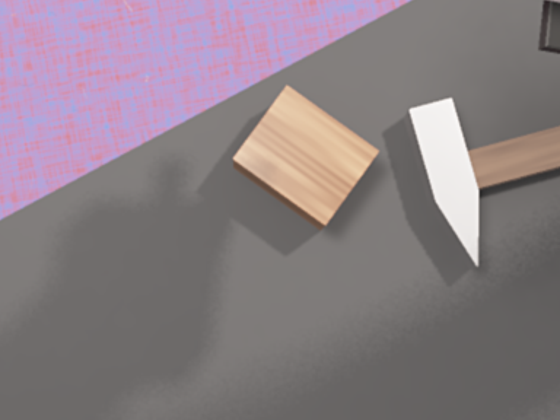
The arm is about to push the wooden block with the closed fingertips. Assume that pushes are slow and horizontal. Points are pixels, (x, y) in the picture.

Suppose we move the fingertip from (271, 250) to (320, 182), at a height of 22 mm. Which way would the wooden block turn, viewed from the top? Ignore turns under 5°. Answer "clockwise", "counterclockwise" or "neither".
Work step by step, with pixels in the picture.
In the picture, it goes mostly up.
The center of mass is at (304, 159).
The push's line passes right of the center of mass.
Pushing up, right of the center of mass, turns it counterclockwise.
Answer: counterclockwise
